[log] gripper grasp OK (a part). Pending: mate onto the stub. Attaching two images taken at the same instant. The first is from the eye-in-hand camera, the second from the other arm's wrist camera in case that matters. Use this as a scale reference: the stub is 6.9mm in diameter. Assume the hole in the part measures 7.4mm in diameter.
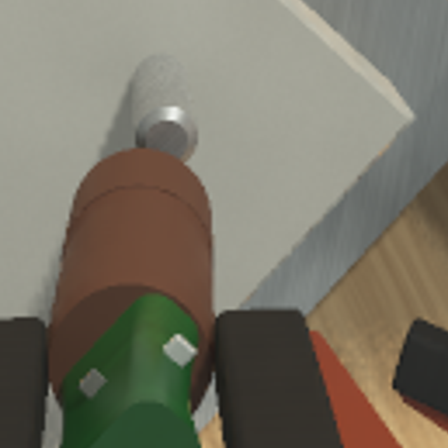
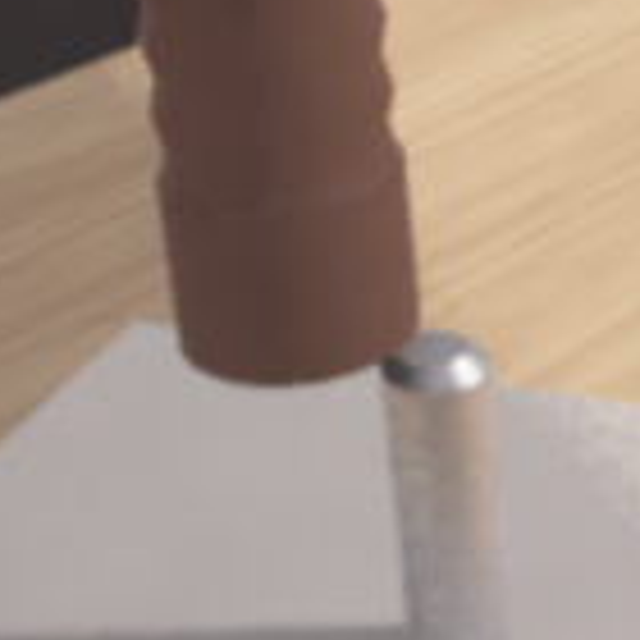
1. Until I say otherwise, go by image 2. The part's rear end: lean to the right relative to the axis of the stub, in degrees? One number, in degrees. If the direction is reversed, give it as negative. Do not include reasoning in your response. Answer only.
0

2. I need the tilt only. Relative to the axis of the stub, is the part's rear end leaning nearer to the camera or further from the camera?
further

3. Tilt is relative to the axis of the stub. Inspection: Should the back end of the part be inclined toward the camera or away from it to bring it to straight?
The back end should be inclined 3° toward the camera.
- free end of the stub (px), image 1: [166, 141]
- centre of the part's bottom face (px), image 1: [141, 217]
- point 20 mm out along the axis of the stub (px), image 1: [174, 214]
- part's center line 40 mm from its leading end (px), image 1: [124, 426]
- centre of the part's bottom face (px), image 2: [301, 330]
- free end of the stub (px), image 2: [433, 347]
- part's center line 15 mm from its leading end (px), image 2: [273, 104]
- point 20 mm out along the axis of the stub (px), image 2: [405, 49]
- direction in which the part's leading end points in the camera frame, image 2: [0.07, 0.93, 0.35]
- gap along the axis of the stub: 1.7 mm
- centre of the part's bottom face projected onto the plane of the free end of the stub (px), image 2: [304, 355]
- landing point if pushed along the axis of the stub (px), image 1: [141, 210]
